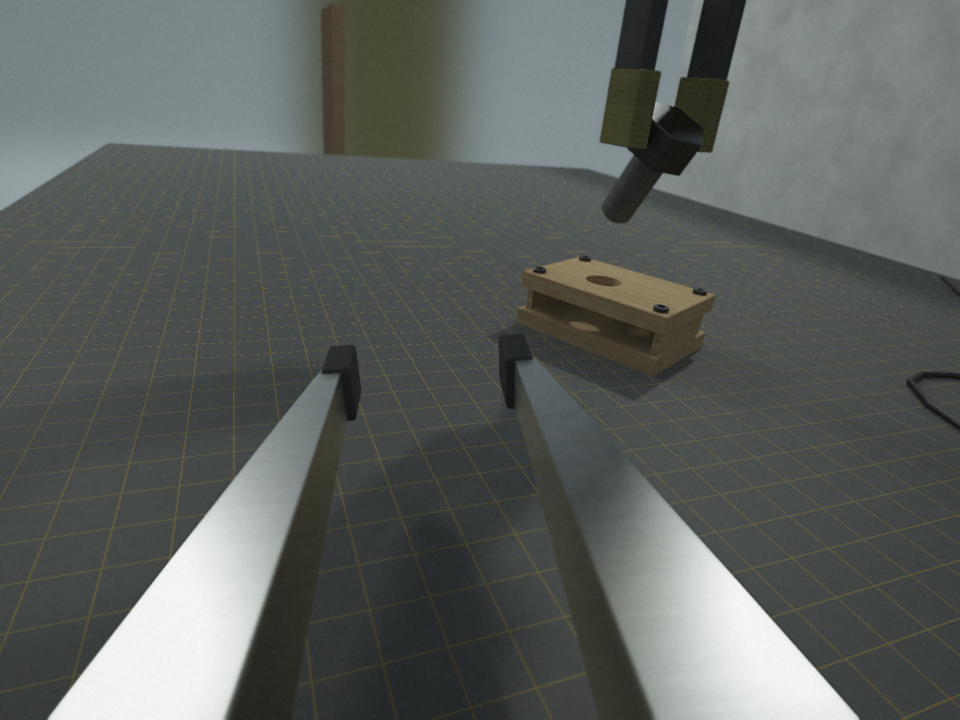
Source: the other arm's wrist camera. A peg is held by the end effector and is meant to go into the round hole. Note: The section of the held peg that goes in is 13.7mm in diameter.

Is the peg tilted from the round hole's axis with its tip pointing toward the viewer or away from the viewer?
Away
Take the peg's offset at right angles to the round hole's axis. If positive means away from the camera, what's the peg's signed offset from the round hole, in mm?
-3.4 mm
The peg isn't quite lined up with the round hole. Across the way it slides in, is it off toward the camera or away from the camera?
toward
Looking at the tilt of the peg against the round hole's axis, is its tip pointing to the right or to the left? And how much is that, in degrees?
Left, 21°
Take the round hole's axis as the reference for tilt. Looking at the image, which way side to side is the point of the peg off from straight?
Left
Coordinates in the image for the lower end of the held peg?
(613, 215)
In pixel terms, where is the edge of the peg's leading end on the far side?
(616, 209)
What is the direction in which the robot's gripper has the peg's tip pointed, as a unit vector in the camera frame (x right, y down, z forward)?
[-0.33, 0.56, 0.76]
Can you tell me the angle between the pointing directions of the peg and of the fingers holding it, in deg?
31°
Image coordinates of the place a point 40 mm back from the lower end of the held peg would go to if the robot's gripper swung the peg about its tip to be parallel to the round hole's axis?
(632, 115)
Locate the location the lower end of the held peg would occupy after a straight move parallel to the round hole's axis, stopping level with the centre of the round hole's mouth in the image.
(600, 282)
